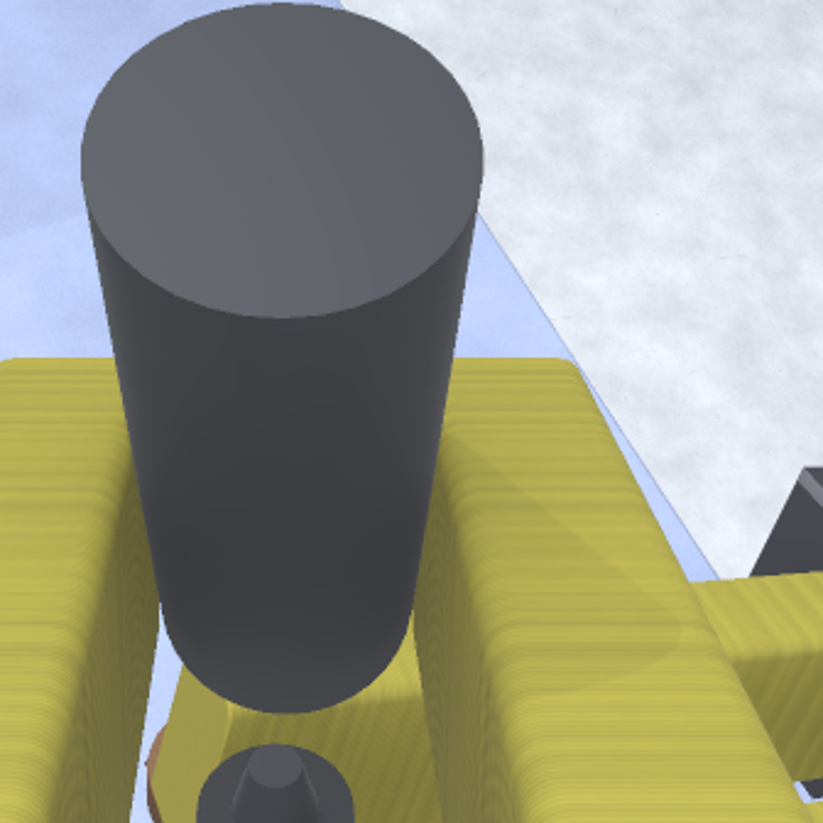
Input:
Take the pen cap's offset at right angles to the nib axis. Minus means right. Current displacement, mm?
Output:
-1 mm
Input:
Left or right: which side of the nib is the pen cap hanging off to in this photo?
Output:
right
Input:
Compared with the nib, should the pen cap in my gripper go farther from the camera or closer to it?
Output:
It should go closer to the camera.
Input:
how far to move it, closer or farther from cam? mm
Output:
closer, 1 mm
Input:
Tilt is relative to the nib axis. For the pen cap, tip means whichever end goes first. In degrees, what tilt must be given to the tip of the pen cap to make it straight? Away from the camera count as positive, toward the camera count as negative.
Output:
-21°
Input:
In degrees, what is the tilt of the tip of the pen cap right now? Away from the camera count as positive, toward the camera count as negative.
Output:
+21°
